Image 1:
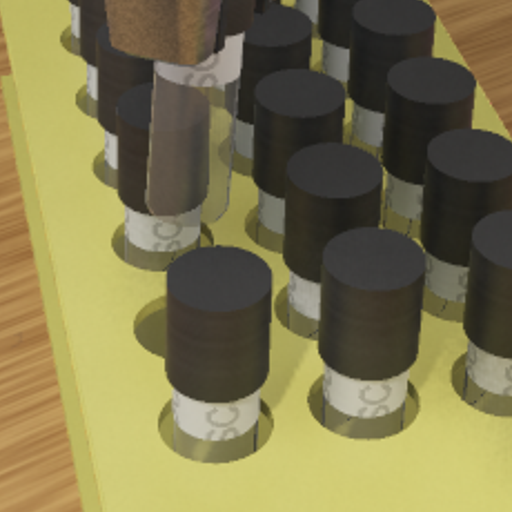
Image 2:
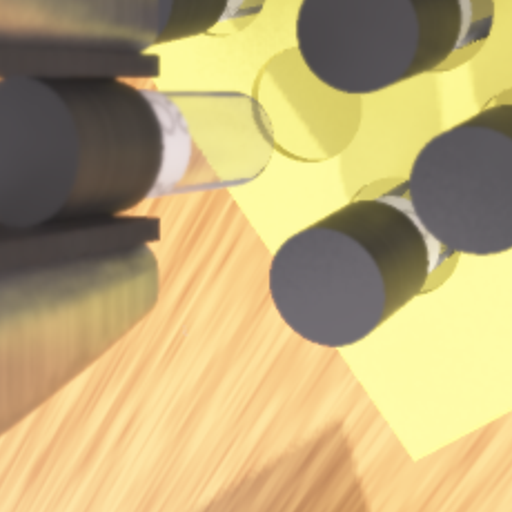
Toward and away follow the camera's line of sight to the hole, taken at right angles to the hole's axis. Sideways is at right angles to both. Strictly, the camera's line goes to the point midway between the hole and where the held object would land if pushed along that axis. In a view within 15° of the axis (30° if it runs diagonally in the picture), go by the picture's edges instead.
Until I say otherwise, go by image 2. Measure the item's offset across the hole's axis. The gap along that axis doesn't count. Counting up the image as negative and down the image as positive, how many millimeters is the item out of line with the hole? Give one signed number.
+0.7 mm
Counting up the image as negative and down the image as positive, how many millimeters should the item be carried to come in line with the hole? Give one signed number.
-0.7 mm
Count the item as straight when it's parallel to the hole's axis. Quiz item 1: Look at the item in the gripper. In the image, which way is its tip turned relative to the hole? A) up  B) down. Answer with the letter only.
B
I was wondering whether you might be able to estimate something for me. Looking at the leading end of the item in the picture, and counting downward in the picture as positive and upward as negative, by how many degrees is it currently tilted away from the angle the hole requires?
+8°
